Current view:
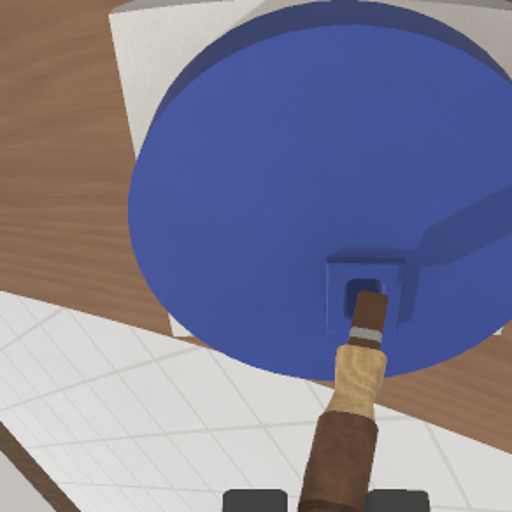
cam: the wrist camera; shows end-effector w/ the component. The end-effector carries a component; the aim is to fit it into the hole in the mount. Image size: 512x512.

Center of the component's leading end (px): x=371, y=307
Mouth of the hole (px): x=364, y=300
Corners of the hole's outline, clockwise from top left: x=347, y=280, x=383, y=280, x=379, y=319, x=345, y=319
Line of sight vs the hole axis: 41 degrees
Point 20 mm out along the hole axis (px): x=370, y=350
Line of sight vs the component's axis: 46 degrees

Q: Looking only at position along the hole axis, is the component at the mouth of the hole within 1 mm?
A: No
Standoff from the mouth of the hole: 8.2 mm
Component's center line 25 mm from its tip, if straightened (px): x=380, y=376
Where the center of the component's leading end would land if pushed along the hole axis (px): x=369, y=288

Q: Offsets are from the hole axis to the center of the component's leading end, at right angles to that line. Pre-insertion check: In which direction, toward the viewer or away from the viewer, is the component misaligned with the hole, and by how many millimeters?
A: Toward the viewer, 4.1 mm

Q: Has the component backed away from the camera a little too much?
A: No

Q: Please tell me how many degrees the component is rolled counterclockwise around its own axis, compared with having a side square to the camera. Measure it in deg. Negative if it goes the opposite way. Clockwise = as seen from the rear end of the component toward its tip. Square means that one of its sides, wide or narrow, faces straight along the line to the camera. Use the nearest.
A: 2

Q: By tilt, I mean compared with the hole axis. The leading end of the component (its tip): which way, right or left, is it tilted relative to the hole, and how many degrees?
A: Right, 13°

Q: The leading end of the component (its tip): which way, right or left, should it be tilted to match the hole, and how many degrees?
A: Left, 13°

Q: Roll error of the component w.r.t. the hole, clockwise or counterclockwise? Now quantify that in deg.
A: 2 degrees clockwise

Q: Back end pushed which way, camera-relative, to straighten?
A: Toward the camera.
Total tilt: 13 degrees
